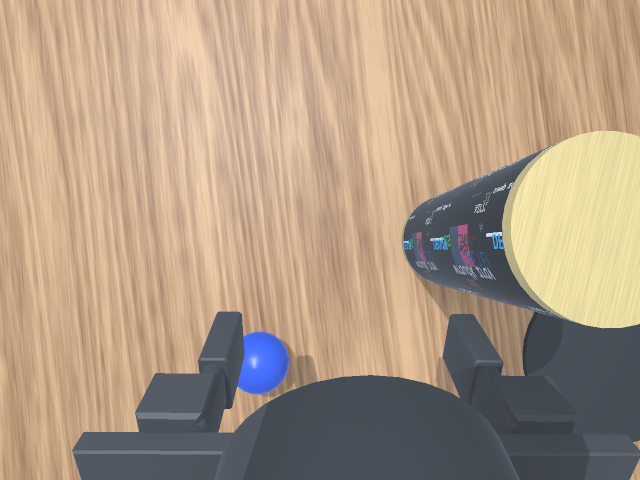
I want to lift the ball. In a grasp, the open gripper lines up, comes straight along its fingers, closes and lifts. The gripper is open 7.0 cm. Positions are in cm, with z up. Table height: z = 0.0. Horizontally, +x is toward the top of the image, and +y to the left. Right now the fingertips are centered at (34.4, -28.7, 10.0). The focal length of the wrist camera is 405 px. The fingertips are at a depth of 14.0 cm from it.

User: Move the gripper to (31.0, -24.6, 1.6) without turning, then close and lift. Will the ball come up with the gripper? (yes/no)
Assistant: yes

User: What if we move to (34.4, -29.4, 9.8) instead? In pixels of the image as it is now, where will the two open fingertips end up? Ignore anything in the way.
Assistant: (266, 333) and (465, 335)

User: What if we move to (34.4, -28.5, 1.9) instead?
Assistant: (265, 303) and (393, 304)

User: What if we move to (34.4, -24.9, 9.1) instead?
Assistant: (144, 329) and (335, 331)

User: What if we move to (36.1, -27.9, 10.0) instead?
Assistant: (221, 285) and (423, 287)

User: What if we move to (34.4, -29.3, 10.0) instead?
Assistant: (261, 334) and (462, 336)

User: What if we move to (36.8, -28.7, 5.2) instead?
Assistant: (261, 260) and (411, 262)

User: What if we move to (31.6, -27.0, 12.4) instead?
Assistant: (168, 449) and (413, 450)
